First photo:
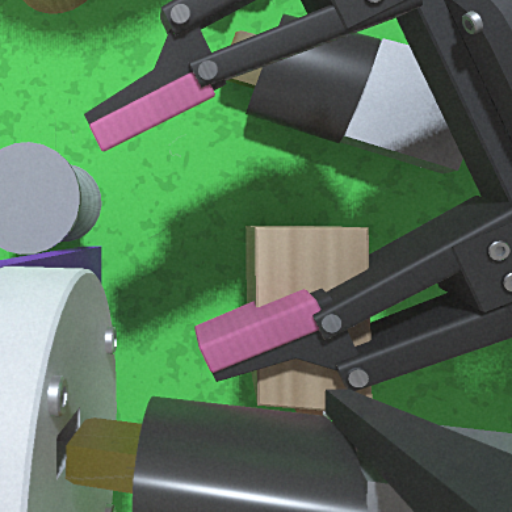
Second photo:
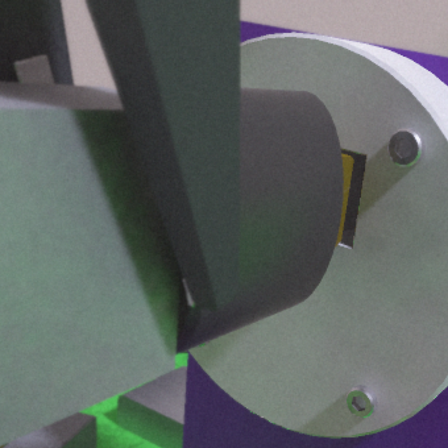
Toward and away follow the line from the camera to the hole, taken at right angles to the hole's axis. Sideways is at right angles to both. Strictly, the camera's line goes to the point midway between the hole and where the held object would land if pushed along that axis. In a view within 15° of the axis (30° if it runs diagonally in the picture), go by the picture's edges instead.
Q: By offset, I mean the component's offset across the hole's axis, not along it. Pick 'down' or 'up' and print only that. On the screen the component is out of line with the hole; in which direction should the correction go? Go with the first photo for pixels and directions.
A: up
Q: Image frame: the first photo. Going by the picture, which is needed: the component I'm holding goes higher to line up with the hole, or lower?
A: higher
